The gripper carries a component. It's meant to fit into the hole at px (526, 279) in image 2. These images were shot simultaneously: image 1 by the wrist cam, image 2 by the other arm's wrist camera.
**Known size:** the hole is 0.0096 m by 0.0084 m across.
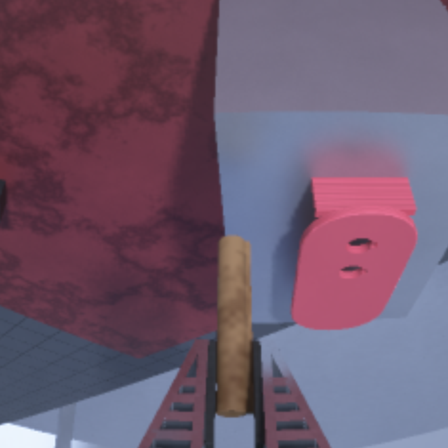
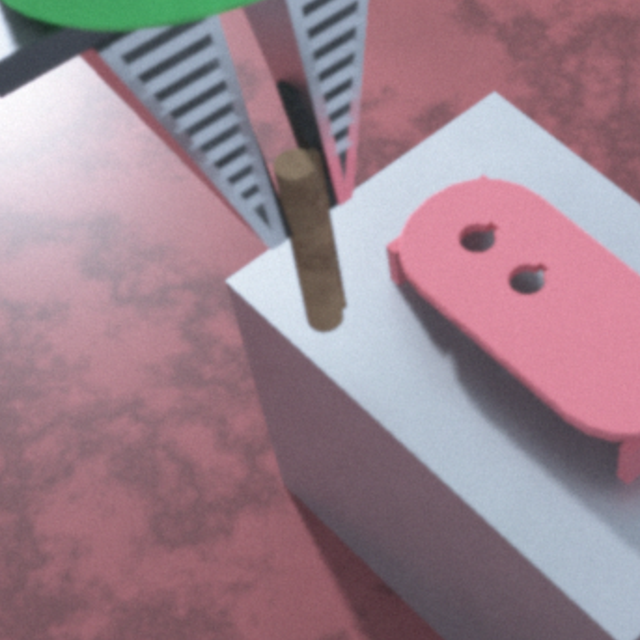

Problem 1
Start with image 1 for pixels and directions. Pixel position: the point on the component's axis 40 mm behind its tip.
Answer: [231, 376]
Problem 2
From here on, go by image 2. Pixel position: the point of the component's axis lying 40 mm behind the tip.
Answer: [300, 197]
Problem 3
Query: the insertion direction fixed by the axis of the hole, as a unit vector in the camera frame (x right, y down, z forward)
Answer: [-0.04, 0.54, 0.84]
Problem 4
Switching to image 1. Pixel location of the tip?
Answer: [232, 242]
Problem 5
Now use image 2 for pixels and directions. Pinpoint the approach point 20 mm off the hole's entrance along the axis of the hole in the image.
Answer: [525, 221]
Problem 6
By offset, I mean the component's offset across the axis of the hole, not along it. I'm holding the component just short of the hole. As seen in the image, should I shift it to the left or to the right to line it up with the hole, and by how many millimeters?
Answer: To the right, 43.6 mm
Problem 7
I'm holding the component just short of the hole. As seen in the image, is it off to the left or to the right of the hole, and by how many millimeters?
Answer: To the left, 43.6 mm
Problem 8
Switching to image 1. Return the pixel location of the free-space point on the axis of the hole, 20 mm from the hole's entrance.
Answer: [358, 327]
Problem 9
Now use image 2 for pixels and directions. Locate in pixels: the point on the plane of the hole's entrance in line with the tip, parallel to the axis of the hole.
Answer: [326, 322]
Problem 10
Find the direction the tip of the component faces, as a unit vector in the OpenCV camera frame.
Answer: [-0.04, 0.54, 0.84]
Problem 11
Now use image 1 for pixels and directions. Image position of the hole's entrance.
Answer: [351, 272]
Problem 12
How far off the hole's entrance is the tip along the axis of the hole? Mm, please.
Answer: 1.6 mm
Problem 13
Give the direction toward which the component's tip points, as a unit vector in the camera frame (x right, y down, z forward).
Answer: [0.00, -0.83, 0.56]
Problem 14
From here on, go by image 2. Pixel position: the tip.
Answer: [325, 318]
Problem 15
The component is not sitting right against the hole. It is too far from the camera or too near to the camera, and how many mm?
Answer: Too near to the camera, by 6.1 mm.
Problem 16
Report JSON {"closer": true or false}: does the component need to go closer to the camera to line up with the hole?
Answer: {"closer": false}
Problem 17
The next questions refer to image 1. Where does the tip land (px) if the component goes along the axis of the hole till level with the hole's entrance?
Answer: [232, 237]
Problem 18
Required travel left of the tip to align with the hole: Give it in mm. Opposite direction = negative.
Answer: -35.7
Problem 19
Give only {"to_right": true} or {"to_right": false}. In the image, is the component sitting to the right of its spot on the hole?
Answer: {"to_right": false}
